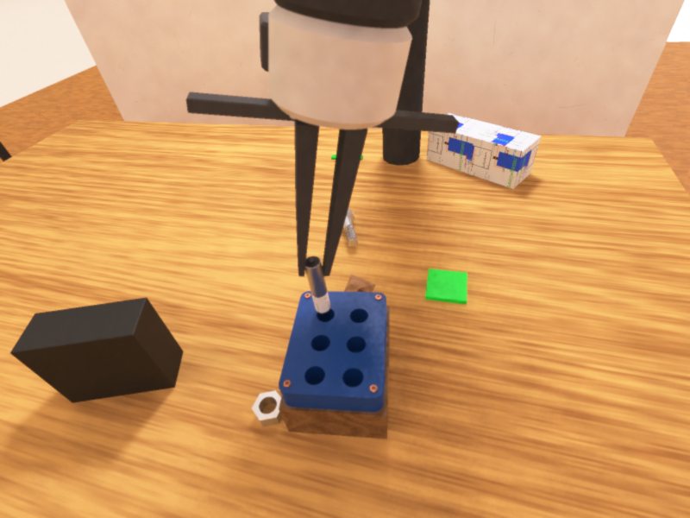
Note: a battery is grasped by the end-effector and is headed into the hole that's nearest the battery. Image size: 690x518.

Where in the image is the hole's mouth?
[325, 314]

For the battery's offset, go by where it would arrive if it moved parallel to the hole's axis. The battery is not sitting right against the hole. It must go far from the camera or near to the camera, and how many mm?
Near to the camera, by 4.3 mm.

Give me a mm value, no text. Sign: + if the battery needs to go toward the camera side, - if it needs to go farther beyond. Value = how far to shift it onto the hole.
4.3

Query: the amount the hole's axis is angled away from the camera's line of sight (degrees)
40 deg

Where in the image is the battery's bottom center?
[322, 307]

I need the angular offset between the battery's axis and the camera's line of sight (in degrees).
39 deg

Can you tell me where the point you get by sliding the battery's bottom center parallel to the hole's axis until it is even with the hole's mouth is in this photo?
[323, 310]

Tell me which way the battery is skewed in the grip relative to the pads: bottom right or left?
right

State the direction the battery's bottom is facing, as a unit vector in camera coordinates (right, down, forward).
[0.11, 0.70, 0.71]

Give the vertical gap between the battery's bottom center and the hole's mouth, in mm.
3.4 mm

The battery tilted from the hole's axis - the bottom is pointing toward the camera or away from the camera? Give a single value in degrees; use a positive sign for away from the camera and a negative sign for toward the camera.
2

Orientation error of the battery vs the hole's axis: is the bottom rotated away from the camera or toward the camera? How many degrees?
away, 2 deg
